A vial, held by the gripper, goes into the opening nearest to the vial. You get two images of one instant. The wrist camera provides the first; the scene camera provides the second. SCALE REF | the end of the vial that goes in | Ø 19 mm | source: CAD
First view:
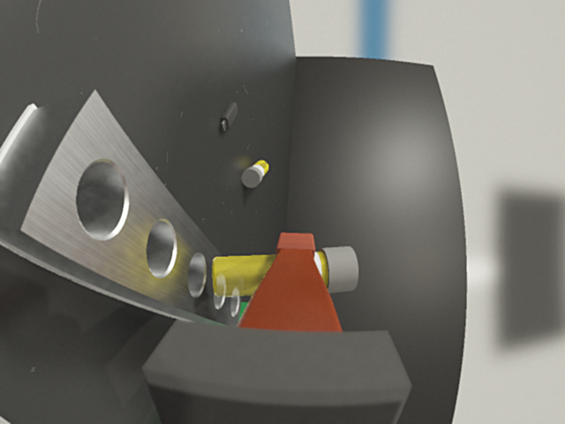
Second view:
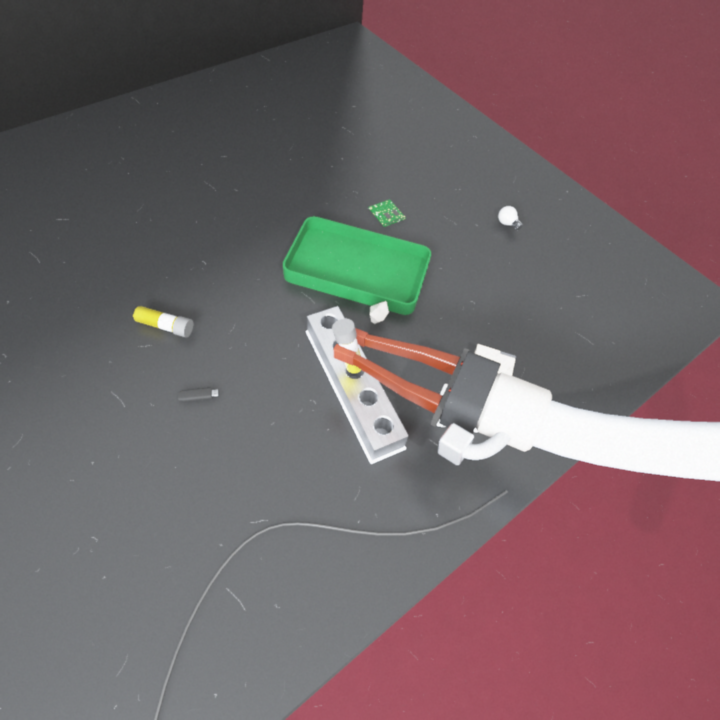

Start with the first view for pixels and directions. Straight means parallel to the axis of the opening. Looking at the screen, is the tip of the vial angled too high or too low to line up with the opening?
Too low
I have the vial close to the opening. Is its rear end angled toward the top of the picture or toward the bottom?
Top
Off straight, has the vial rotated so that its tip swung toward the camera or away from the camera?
Toward the camera
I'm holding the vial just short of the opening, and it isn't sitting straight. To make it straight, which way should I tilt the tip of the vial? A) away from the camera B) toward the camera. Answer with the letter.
A
